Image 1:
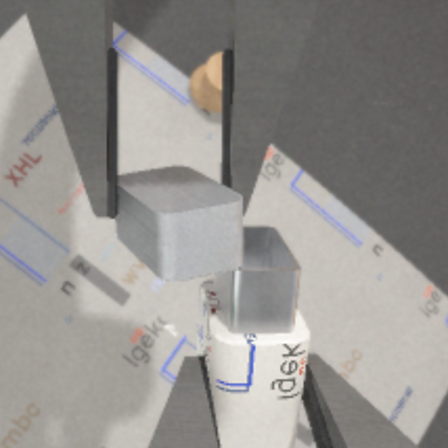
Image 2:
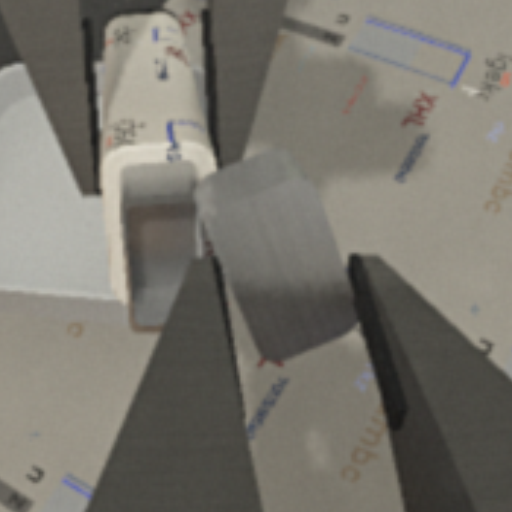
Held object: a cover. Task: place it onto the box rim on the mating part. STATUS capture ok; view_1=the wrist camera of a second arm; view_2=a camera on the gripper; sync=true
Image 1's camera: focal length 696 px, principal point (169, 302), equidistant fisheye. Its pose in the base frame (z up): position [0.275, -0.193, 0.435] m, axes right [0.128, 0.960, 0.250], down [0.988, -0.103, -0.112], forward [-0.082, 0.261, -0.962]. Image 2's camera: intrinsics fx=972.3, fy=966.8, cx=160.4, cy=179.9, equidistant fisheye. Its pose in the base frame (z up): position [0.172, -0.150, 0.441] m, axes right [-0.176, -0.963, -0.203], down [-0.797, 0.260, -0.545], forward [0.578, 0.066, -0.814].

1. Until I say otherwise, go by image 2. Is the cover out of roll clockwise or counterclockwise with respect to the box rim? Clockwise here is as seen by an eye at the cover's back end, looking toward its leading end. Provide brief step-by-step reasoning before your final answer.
Across its leading end, its midline runs from (219, 257) to (317, 217)
Matched to the box rim, that would run from (216, 243) to (319, 231)
So it's rolled about 18° counterclockwise
Final answer: Counterclockwise
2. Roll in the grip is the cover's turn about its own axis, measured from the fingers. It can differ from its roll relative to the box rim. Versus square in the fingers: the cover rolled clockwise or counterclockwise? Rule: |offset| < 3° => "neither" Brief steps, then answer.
Across its leading end, its midline runs from (219, 257) to (317, 217)
Square in the fingers, that would run from (216, 239) to (319, 235)
So it's rolled about 23° counterclockwise
Final answer: Counterclockwise
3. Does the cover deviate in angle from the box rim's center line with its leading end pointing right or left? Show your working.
Leading end at (268, 237)
10 mm back along its center line: (282, 265)
If it were straight, that would be at (277, 266)
The difference has a component of 5.0 px right
At about 6.41 px/mm, that's 5.0 / 6.41 = 0.8 mm
Its back end leans asin(0.8 / 10) = 5° that way, so its leading end points left
Final answer: Left
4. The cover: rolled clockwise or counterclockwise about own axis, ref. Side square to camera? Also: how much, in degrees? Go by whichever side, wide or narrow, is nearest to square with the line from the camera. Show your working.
Across its leading end, its midline runs from (219, 257) to (317, 217)
Square to the camera, that would run from (221, 261) to (315, 213)
So it's rolled about 5° clockwise
Final answer: Clockwise, 5°
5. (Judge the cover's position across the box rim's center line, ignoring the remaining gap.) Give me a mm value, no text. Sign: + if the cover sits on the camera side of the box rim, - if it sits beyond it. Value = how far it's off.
2.0
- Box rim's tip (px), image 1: (256, 246)
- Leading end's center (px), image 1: (177, 249)
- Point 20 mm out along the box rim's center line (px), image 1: (262, 154)
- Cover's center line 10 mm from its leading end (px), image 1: (174, 202)
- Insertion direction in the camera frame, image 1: [-0.02, 0.90, 0.43]
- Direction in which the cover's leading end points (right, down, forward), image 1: [0.06, 0.90, 0.44]
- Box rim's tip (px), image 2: (165, 266)
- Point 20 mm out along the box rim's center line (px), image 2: (172, 329)
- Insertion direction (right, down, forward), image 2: [-0.04, -0.40, 0.92]
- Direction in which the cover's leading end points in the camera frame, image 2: [-0.12, -0.39, 0.91]
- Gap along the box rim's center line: 1.2 mm
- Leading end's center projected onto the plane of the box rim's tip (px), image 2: (267, 234)
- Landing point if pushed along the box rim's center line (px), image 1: (177, 255)
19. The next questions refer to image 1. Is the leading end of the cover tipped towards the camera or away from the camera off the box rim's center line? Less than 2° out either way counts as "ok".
ok
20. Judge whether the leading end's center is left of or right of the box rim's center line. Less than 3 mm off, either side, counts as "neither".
Left
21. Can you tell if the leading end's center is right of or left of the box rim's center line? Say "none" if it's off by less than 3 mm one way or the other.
Left
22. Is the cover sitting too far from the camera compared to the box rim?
No
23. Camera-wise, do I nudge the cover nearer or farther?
farther
